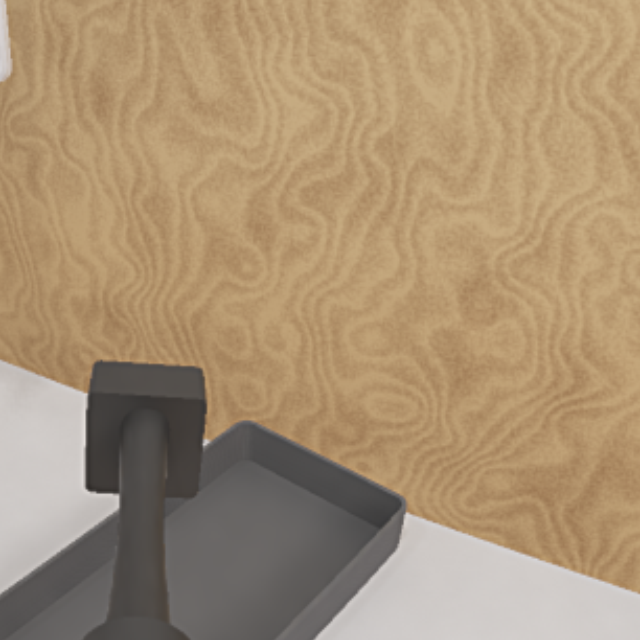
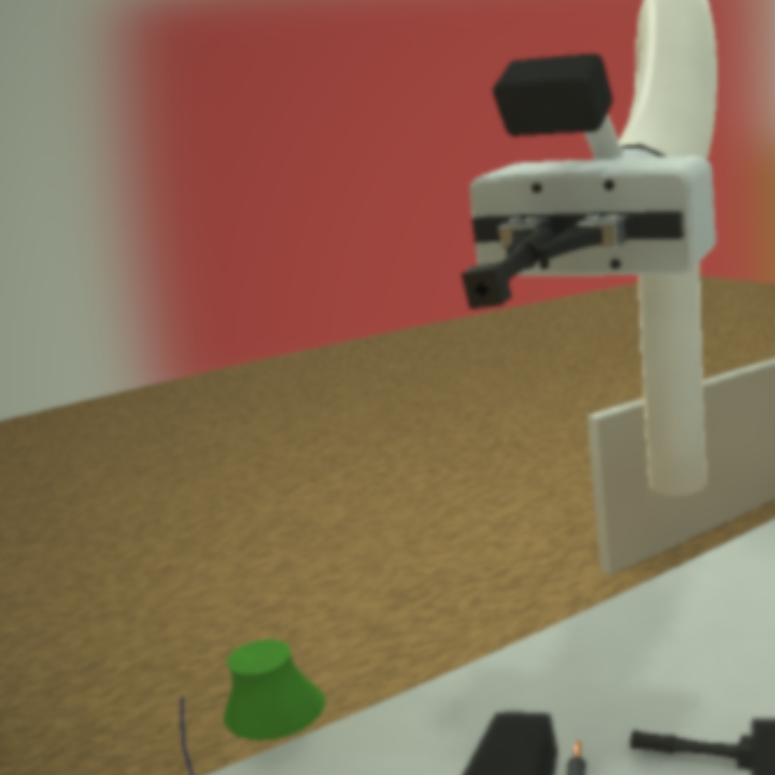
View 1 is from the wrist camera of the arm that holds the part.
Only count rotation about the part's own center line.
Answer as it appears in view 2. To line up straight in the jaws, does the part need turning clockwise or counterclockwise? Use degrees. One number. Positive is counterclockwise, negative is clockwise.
-6
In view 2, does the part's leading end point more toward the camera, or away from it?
Toward
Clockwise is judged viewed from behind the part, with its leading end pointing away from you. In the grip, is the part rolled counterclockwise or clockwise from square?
Clockwise
